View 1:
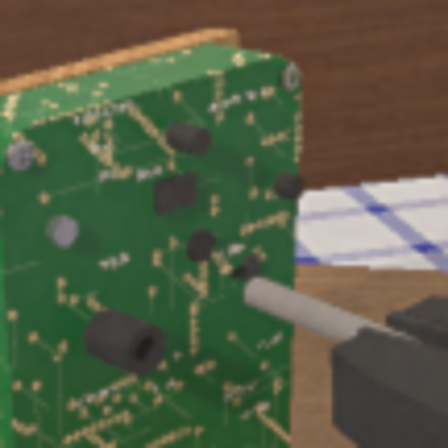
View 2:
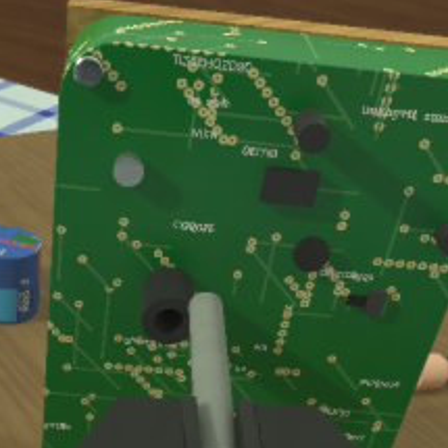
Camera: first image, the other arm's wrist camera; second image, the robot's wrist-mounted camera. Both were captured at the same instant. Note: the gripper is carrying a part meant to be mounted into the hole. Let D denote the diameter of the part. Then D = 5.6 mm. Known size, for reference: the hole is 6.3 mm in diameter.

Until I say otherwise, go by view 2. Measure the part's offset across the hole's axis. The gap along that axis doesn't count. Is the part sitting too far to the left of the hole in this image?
No
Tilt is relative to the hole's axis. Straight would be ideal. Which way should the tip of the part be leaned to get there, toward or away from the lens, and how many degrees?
Away from the lens, 2°
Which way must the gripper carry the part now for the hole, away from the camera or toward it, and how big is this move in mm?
Away from the camera, 19.8 mm.
